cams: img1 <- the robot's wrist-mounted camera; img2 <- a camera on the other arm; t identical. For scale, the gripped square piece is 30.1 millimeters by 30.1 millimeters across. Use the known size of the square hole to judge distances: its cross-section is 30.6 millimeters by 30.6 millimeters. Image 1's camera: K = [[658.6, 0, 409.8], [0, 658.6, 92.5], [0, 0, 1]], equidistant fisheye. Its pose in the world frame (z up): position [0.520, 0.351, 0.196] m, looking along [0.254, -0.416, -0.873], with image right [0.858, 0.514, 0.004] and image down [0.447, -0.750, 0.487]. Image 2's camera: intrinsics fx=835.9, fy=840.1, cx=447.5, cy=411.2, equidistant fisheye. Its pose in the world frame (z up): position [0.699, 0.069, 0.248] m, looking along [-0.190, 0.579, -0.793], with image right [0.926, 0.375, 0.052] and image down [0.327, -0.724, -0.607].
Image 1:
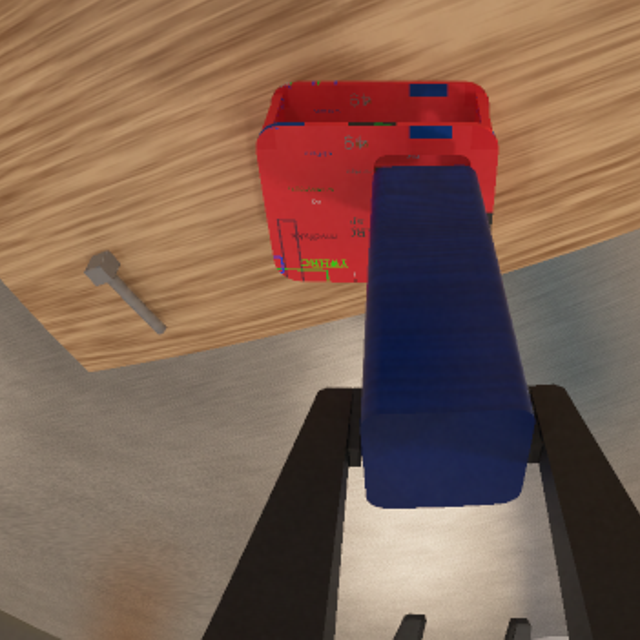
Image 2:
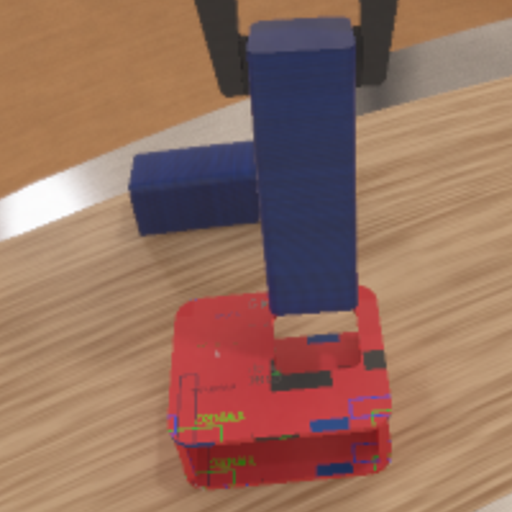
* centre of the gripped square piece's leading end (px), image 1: [424, 211]
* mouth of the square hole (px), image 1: [422, 193]
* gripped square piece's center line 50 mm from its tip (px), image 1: [434, 322]
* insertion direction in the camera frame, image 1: [0.00, -0.49, 0.87]
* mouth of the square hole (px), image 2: [316, 338]
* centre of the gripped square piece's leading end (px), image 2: [312, 287]
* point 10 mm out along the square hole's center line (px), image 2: [314, 318]
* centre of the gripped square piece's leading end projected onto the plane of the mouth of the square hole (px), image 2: [316, 323]
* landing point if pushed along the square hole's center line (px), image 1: [423, 175]

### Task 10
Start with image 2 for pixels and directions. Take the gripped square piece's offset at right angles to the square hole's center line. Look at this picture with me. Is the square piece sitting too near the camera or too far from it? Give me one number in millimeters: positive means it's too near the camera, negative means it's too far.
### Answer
-7 mm

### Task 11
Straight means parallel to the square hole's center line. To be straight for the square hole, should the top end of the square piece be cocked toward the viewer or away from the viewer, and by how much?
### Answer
Toward the viewer, 8°
